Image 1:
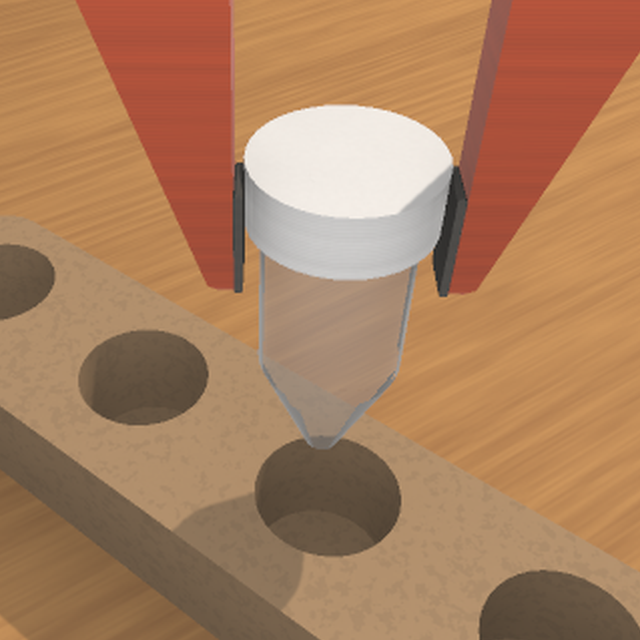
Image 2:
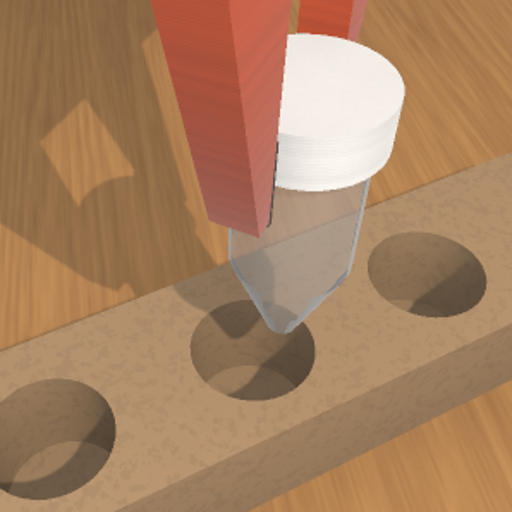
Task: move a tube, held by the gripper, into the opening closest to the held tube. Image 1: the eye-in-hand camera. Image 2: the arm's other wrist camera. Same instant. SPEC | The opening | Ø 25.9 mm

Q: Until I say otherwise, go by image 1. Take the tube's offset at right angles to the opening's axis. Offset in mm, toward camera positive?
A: -5.0 mm
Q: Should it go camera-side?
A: Yes.
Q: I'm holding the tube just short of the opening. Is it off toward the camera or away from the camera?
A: It's off away from the camera.
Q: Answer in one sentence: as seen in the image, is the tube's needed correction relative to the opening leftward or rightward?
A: Its needed correction is rightward.
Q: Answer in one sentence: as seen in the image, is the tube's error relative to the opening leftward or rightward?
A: Its error is leftward.
